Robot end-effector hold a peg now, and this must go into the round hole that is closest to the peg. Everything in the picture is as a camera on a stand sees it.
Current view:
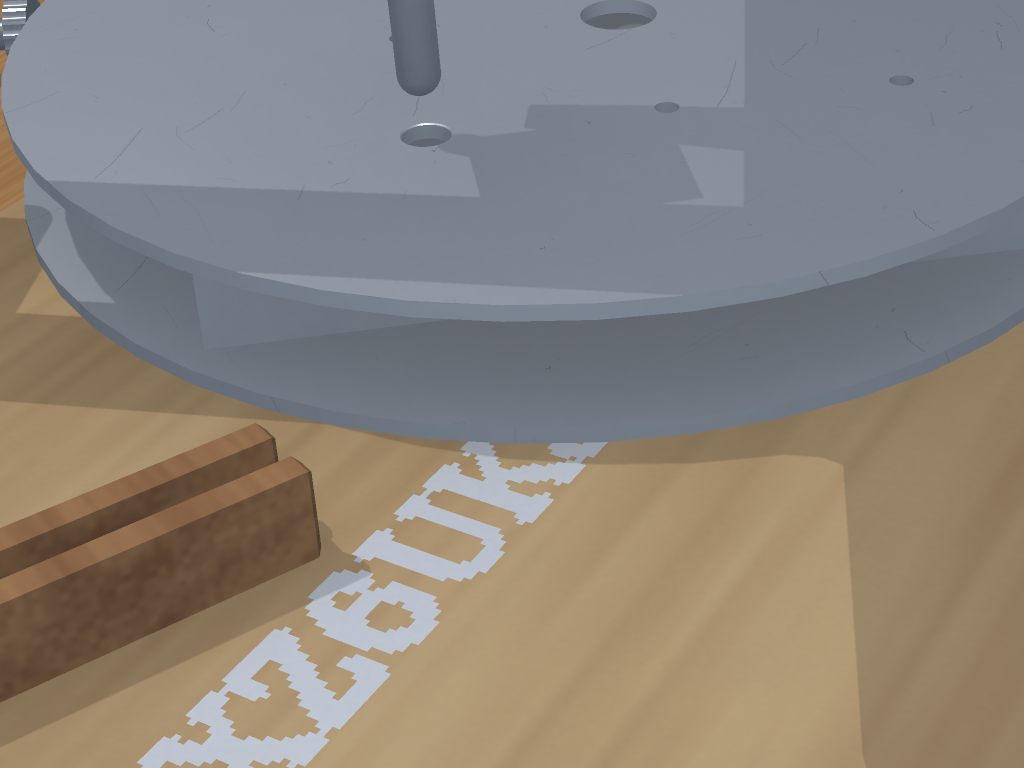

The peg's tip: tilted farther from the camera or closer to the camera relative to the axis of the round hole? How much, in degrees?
farther, 5°
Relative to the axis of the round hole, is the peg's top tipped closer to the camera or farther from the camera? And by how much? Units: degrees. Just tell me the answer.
closer, 5°
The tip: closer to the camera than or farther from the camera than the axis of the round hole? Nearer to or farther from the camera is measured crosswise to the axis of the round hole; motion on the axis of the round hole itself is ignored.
closer
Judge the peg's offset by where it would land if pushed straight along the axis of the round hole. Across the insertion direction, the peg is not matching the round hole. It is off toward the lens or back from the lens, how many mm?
Toward the lens, 1.0 mm.
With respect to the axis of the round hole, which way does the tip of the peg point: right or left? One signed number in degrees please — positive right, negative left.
1
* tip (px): (420, 92)
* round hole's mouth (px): (426, 134)
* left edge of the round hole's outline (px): (401, 136)
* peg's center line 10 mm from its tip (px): (412, 16)
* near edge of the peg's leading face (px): (421, 97)
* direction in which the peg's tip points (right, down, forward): [0.07, 0.78, 0.63]
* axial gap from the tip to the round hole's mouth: 6.0 mm
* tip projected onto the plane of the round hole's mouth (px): (424, 138)
